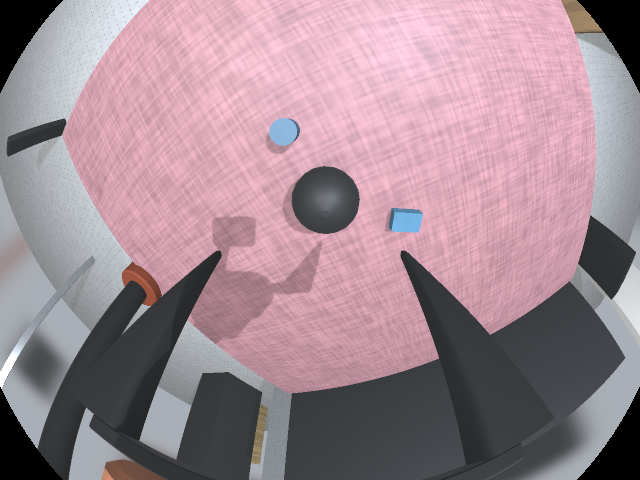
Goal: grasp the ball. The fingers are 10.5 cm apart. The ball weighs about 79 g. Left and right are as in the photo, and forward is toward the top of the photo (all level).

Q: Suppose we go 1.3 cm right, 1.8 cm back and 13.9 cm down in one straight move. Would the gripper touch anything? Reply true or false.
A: true
